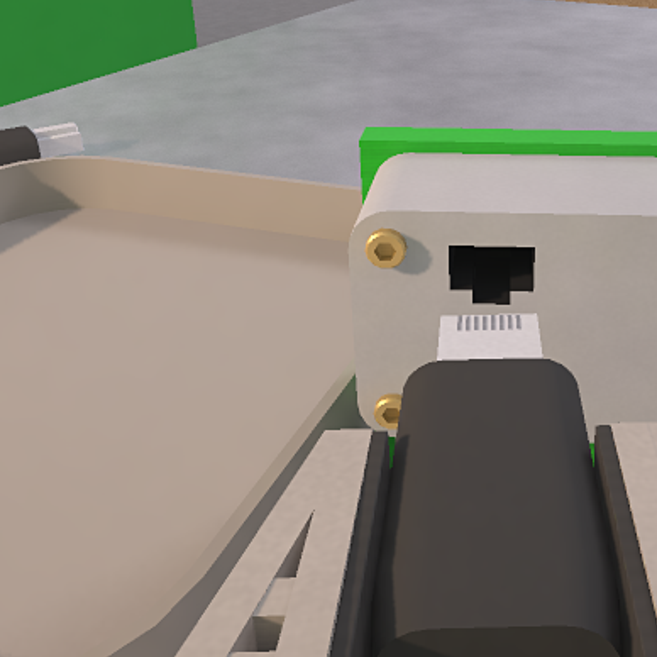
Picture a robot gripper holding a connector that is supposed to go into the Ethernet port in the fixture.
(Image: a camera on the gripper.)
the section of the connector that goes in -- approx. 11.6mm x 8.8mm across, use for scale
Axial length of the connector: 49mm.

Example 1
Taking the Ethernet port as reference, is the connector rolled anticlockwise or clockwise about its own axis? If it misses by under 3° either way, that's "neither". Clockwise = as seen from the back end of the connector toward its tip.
neither
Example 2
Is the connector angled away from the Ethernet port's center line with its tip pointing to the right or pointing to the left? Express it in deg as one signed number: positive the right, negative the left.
-2
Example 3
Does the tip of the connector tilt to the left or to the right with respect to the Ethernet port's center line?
Left
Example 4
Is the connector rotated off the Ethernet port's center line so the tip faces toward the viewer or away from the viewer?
Away
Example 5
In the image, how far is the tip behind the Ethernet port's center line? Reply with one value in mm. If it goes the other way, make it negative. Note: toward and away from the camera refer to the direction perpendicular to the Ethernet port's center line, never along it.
0
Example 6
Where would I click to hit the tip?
[489, 337]
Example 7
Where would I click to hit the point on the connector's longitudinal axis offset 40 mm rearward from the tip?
[495, 594]
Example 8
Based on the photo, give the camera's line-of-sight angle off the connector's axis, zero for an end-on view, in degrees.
30°
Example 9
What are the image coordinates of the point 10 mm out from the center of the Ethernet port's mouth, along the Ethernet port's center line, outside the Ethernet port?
[489, 304]
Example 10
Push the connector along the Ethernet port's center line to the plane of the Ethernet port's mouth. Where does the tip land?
[492, 268]
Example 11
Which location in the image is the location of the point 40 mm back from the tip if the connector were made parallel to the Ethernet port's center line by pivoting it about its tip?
[475, 609]
